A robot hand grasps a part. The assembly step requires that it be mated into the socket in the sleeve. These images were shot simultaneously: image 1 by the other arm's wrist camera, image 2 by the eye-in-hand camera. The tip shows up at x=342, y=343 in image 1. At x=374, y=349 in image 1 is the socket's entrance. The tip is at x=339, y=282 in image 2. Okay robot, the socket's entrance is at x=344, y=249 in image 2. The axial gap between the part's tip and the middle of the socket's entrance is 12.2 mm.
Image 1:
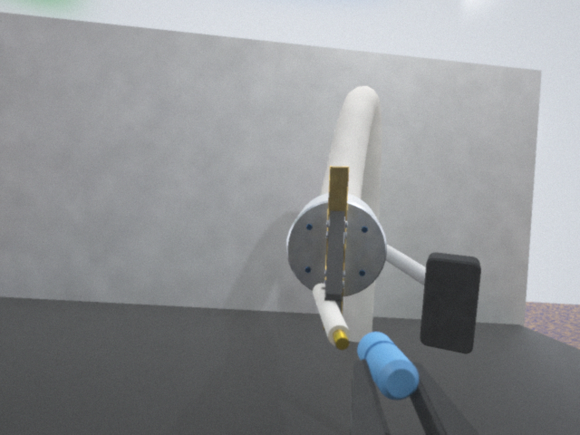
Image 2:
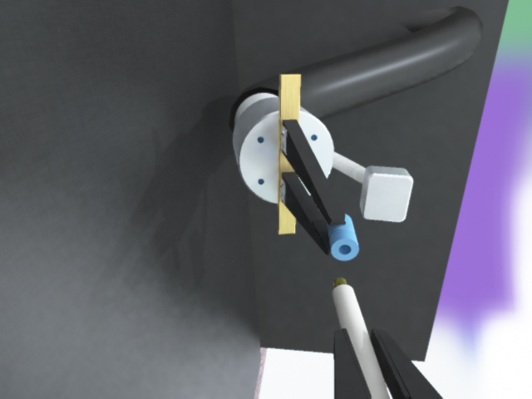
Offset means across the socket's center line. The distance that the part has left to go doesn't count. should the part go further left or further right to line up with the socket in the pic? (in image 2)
further right
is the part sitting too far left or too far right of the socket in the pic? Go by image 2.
too far left
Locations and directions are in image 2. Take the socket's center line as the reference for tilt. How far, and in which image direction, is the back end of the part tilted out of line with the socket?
5° to the right
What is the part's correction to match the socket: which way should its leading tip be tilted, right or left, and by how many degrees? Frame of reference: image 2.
Right, 5 degrees
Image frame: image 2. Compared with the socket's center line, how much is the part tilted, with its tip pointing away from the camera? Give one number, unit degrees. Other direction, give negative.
1
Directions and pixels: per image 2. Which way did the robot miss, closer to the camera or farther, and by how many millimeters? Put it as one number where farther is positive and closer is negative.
+7.7 mm
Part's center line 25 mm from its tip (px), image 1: x=331, y=316
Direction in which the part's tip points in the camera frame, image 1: [0.06, 0.16, -0.98]
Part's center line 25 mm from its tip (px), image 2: x=352, y=326
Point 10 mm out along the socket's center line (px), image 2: x=347, y=263
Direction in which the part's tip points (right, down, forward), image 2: [-0.02, -0.46, 0.89]
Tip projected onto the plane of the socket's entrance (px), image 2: x=336, y=264
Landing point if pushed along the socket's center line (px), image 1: x=350, y=357
